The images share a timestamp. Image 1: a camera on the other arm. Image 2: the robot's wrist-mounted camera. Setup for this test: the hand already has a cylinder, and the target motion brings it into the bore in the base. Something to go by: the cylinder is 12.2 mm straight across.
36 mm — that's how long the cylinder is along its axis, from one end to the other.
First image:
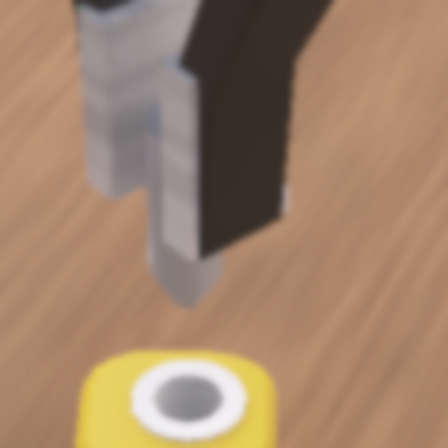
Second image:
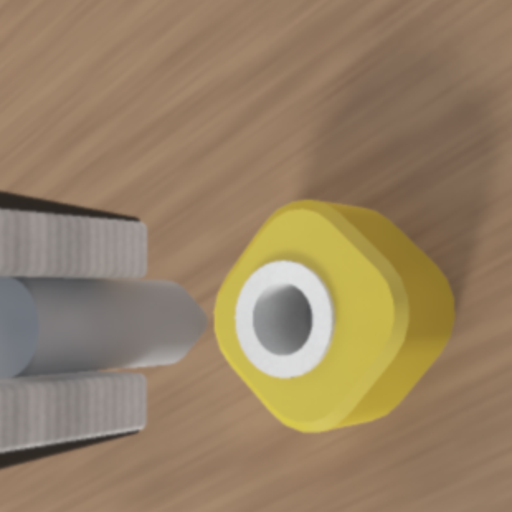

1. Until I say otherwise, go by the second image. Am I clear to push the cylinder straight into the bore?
Yes. It's lined up and straight, so push it straight in.
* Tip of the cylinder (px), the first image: (186, 300)
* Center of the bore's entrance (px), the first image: (188, 398)
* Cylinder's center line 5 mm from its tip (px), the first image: (186, 277)
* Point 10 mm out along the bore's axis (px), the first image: (187, 356)
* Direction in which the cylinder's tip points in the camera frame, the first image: [-0.03, 0.71, 0.70]
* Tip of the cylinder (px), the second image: (196, 321)
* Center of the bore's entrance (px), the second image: (282, 319)
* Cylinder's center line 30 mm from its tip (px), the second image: (42, 325)
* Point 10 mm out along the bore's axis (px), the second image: (247, 320)
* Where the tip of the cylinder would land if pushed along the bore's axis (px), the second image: (282, 318)
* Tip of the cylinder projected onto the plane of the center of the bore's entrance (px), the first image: (188, 398)
